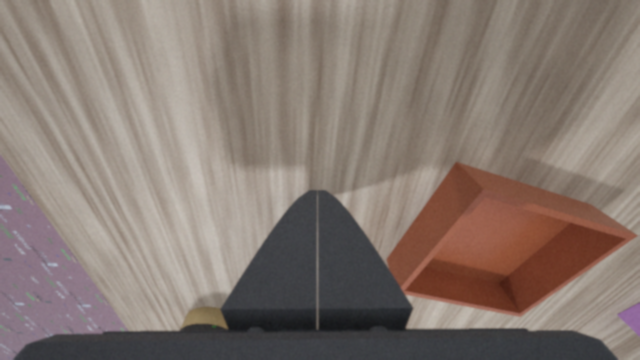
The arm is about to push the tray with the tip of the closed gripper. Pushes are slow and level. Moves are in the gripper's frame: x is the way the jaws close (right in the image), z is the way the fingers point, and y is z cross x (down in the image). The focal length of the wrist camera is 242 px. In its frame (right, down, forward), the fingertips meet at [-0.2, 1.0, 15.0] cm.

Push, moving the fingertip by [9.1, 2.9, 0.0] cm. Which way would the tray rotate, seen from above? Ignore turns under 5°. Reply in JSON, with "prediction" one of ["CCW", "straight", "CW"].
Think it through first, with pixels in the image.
The push goes from [317, 196] to [449, 230].
In the image, it goes mostly right.
The center of mass is at [488, 244]. Projected to the push's height, it's at [484, 239].
The push's line passes through the center of mass.
Pushing right, through the center of mass, slides it with almost no turn.
Answer: {"prediction": "straight"}

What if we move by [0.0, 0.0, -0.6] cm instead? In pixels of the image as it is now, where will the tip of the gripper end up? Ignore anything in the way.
[317, 203]
